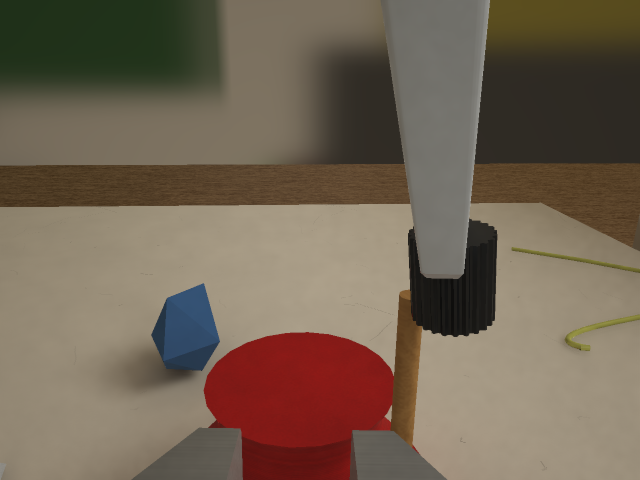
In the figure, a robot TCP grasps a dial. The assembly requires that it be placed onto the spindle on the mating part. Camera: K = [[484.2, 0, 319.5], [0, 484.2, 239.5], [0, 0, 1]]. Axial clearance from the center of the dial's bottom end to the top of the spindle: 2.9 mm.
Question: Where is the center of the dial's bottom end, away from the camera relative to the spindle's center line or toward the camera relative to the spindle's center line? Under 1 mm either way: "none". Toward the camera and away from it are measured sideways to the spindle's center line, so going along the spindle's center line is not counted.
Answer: Toward
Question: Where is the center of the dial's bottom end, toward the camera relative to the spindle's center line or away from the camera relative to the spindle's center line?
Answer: Toward
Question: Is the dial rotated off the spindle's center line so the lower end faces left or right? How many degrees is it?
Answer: 6° right
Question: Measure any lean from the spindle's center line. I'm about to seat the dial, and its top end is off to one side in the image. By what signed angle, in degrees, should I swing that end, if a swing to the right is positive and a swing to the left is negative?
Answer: 6°
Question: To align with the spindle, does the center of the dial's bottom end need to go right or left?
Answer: Left
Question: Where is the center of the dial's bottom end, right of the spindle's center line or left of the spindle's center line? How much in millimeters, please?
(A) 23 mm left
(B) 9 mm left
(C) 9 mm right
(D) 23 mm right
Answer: C
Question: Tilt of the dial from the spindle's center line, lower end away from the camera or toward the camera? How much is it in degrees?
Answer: 5° away
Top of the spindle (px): (411, 294)
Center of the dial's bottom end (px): (452, 314)
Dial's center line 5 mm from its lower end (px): (452, 291)
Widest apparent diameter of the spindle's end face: 26 px
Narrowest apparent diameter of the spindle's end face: 10 px
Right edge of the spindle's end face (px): (424, 296)
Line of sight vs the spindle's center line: 66°
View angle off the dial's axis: 59°
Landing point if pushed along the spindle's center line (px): (450, 327)
